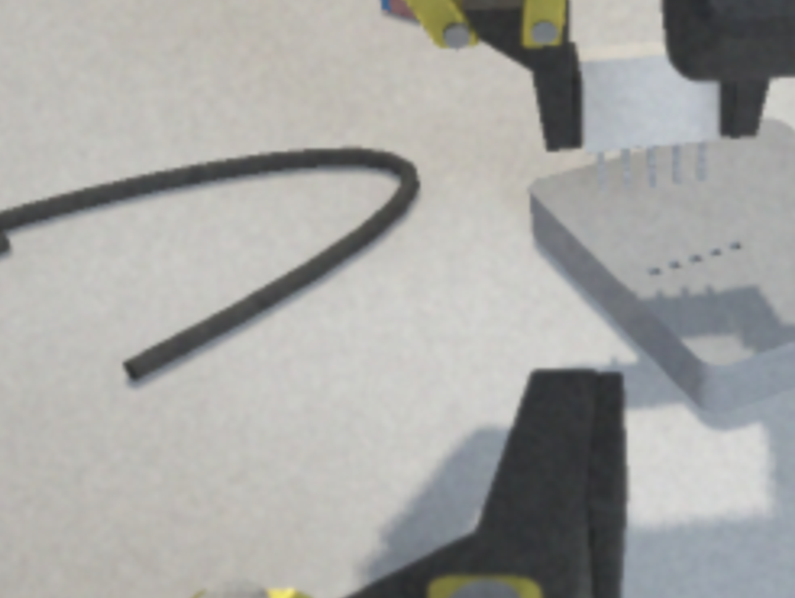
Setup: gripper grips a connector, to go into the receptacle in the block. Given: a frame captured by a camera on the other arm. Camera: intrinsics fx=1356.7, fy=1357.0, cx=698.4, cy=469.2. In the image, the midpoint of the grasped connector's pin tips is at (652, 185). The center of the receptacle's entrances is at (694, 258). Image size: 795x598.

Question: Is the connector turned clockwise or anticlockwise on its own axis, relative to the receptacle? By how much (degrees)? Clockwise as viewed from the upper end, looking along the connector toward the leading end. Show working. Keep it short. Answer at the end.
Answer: Across its leading end, its midline runs from (598, 190) to (705, 179)
Matched to the receptacle, that would run from (604, 200) to (698, 170)
So it's rolled about 21° clockwise
Answer: Clockwise, 21 deg

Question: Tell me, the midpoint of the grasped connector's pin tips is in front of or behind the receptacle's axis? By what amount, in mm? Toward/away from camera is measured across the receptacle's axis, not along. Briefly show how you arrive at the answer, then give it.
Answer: Leading end at (652, 185), receptacle at (694, 258)
Gap along the axis ≈ 19.5 mm
Pushed straight in, it lands at (652, 266)
Its miss has a component of 9.3 px toward the viewer
Scale that way ≈ 2.54 px/mm
Offset = 9.3 / 2.54 = 3.7 mm
Answer: In front, 3.7 mm

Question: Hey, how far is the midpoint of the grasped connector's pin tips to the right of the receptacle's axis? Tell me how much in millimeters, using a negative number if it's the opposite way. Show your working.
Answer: Leading end at (652, 185), receptacle at (694, 258)
Gap along the axis ≈ 19.5 mm
Pushed straight in, it lands at (652, 266)
Its miss has a component of 42.1 px to the left
Scale that way ≈ 4.68 px/mm
Offset = 42.1 / 4.68 = 9.0 mm
Answer: -9.0

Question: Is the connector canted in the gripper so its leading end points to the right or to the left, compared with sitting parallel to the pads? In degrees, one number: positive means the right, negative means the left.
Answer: +2
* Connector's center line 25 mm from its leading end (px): (647, 68)
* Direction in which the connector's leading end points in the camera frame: [0.01, 0.75, 0.66]
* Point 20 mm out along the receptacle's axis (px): (696, 174)
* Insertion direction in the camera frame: [-0.02, 0.75, 0.66]
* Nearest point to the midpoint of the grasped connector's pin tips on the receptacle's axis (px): (696, 176)
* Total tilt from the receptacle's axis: 2 deg
